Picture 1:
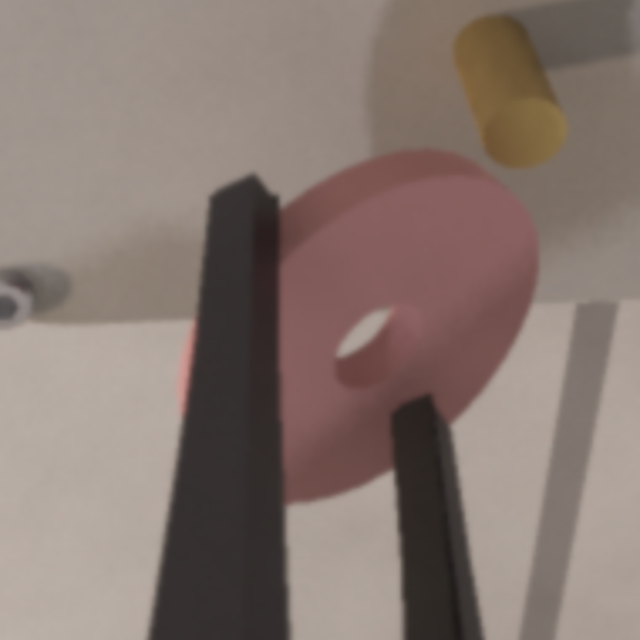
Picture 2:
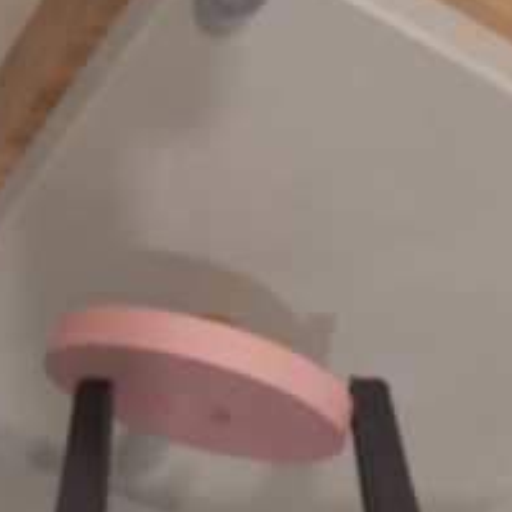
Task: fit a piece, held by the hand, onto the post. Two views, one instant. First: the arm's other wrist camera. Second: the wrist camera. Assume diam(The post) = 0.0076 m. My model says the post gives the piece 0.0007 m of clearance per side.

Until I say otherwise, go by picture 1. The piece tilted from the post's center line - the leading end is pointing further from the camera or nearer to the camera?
Nearer

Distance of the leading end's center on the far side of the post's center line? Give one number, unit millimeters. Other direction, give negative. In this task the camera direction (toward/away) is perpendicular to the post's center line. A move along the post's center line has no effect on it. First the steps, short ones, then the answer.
Picture 1: leading end at (350, 316), post at (524, 134)
Picture 2: leading end at (202, 371), post at (213, 416)
Let g be the gap along the axis, d the offset away from picture 1's camera, and s the offset to the right in picture 1
s ≈ -19.1 mm
In picture 1 it looks 9.4 mm out along the axis: 0.61 g + 0.79 d + 0.09 s = 9.4
In picture 2 it looks -5.0 mm out along the axis: 0.79 g - 0.17 d + 0.59 s = -5.0
Solving: g = 9.4 mm, d = 6.8 mm
=> 6.8

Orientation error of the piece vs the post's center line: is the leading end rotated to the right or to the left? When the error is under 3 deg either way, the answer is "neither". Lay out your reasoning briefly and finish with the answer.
Leading end at (350, 316)
10 mm back along its center line: (417, 388)
If it were straight, that would be at (366, 397)
The difference has a component of 50.0 px to the right
At about 12.12 px/mm, that's 50.0 / 12.12 = 4.1 mm
Its tail end leans asin(4.1 / 10) = 24° that way, so its leading end points to the left
=> Left
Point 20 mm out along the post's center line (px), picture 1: (581, 278)
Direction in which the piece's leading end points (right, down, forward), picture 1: [-0.53, -0.51, 0.68]
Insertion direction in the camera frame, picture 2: [0.00, -0.69, 0.72]
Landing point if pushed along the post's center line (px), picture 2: (201, 310)
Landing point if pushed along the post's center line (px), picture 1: (337, 249)
